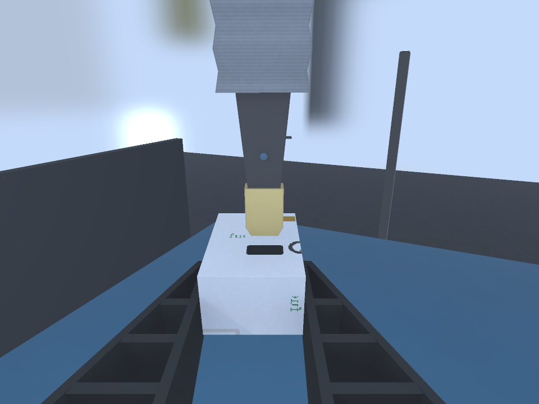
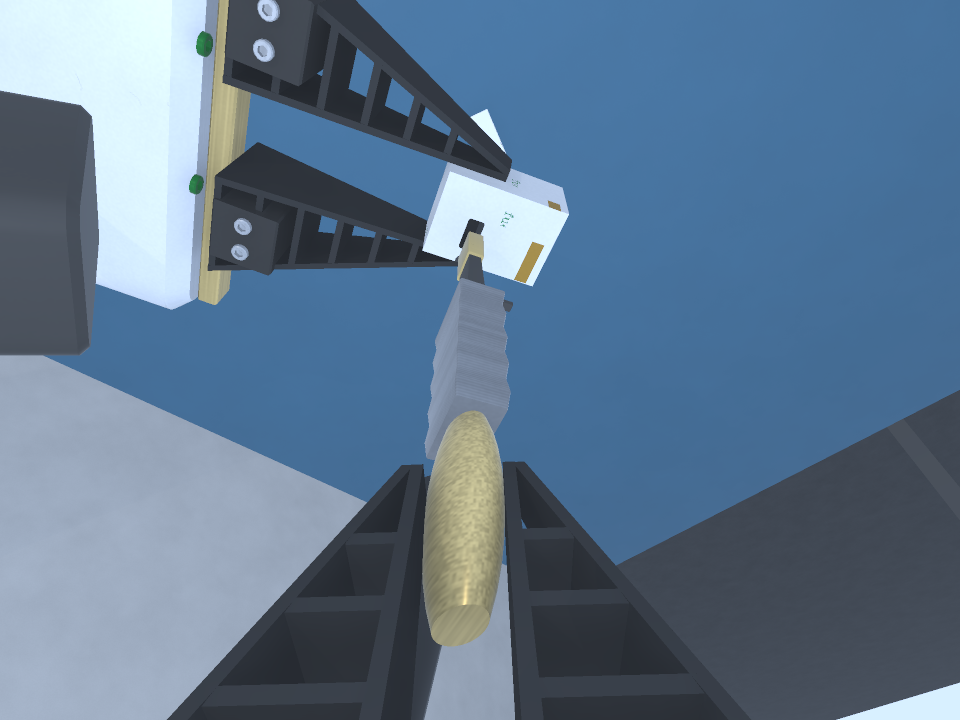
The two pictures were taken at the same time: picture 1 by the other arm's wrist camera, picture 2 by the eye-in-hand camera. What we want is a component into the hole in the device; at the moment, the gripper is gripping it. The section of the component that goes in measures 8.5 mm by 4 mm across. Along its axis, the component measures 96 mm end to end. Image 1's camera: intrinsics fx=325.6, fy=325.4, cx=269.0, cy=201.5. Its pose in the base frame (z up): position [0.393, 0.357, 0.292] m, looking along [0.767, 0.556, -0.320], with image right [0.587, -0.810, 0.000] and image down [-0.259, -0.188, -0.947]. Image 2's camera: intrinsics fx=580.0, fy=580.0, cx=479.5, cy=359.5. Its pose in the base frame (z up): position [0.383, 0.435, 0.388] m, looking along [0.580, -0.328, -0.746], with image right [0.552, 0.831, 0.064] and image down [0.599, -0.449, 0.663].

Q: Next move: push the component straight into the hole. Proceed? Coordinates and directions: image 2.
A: Yes. It's lined up and straight, so slide it straight in.
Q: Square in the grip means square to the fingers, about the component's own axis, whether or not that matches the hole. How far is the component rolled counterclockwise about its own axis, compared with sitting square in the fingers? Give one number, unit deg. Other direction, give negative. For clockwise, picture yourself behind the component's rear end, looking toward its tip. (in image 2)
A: -22
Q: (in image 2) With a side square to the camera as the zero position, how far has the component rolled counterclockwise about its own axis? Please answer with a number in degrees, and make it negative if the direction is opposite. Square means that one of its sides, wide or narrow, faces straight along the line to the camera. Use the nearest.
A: -18
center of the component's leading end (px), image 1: (264, 232)
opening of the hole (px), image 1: (264, 249)
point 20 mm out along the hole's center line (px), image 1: (264, 169)
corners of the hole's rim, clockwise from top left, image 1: (247, 245), (282, 245), (283, 254), (245, 254)
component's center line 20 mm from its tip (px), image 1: (263, 148)
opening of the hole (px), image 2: (471, 235)
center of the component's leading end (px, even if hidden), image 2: (470, 244)
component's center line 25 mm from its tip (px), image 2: (469, 300)
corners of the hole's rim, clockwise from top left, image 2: (469, 217), (485, 223), (473, 252), (458, 247)
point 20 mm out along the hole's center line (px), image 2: (470, 277)
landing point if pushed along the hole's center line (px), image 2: (471, 235)
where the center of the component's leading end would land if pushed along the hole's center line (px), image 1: (264, 250)
